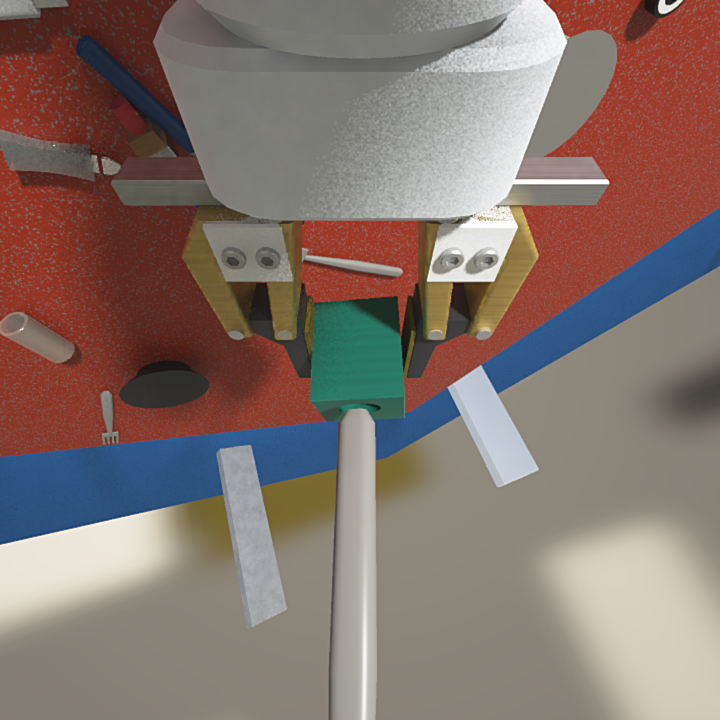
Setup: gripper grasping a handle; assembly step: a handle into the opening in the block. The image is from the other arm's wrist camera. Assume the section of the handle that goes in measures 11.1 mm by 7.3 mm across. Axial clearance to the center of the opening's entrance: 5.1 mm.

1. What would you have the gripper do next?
Roll the handle 10° clockwise, as seen from its tail end. Move the handle 1.4 cm away from the viewer. Then slide it straight in.
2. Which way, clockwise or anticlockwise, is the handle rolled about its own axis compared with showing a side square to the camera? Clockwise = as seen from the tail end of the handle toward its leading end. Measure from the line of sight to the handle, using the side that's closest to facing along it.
Anticlockwise
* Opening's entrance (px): x=359, y=408
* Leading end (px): x=356, y=411
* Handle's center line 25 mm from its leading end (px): x=355, y=499
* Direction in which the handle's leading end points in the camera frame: [0.01, -0.90, 0.44]
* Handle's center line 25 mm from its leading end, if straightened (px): x=357, y=499
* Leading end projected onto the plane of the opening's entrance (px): x=356, y=395
